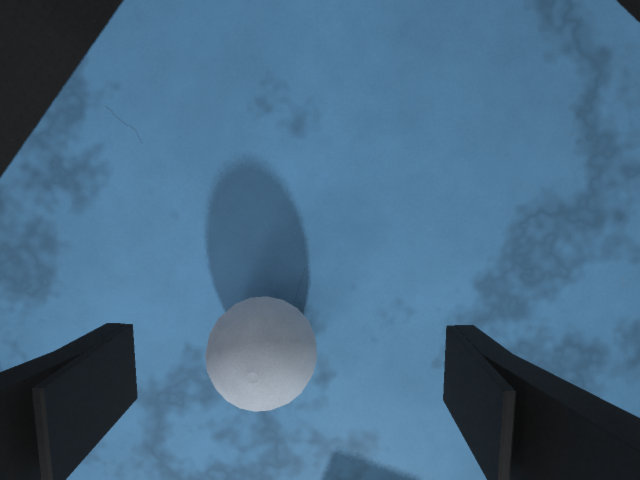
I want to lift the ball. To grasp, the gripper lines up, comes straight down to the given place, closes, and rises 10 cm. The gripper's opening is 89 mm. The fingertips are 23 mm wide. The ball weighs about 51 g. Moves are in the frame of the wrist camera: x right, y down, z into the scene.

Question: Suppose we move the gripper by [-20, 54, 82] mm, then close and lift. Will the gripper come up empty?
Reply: Yes.

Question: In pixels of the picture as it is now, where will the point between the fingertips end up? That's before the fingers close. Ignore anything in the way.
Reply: [261, 419]

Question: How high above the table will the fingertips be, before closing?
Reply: 33 mm

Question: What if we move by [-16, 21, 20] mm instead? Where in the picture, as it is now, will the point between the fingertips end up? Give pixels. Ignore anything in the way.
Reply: [248, 405]

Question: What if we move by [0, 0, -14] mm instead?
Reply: [285, 378]
